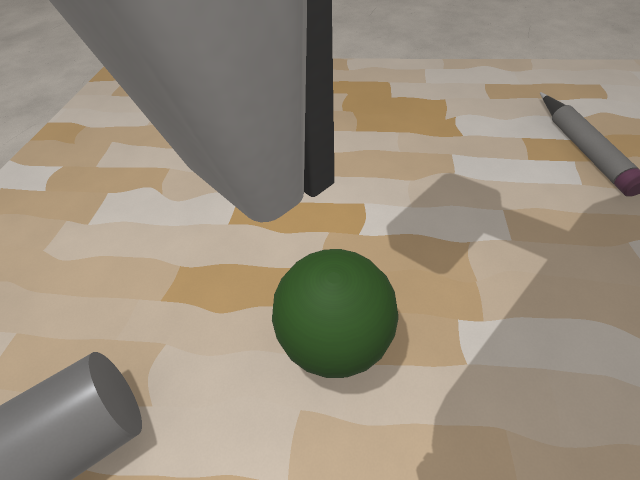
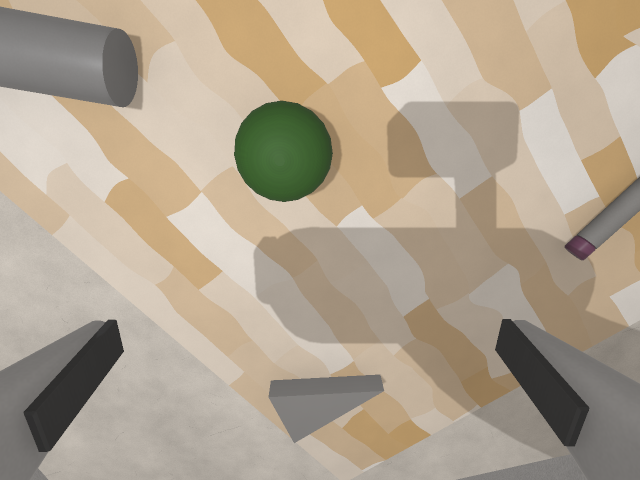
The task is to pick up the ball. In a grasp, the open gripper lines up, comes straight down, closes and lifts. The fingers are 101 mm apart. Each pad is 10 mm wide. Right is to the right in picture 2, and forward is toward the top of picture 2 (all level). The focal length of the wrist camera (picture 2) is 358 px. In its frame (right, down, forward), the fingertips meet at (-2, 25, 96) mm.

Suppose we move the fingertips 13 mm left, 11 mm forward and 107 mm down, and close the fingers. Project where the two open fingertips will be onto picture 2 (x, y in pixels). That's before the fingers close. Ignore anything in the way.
(191, 193) and (381, 194)

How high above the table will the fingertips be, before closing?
37 mm

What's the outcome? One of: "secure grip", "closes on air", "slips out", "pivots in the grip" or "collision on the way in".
slips out
